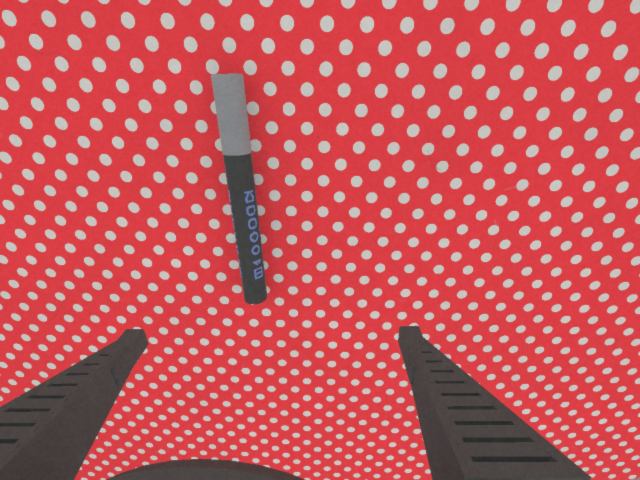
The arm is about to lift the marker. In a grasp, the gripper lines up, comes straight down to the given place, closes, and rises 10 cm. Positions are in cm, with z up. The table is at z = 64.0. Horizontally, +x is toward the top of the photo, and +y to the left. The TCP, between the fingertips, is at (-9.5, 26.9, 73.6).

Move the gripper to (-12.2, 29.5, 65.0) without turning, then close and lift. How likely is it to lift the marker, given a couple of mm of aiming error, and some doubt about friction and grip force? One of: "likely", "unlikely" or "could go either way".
could go either way
